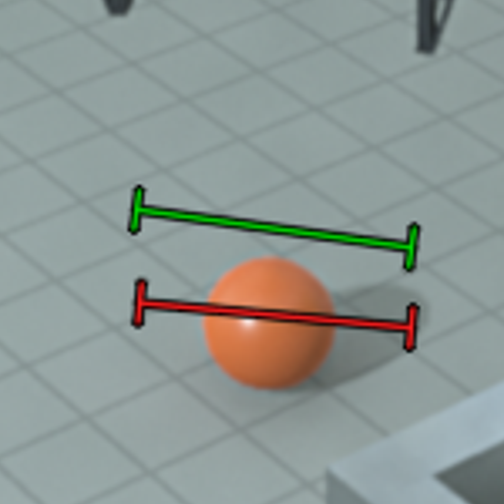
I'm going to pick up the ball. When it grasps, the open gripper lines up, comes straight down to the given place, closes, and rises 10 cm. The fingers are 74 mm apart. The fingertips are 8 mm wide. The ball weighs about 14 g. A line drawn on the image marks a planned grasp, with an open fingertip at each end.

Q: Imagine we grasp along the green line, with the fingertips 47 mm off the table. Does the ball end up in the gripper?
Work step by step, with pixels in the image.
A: Open fingertips: (136, 209) and (411, 247)
Way in: clear.
Between the pads: nothing. They close 12 mm short of it.
Answer: No
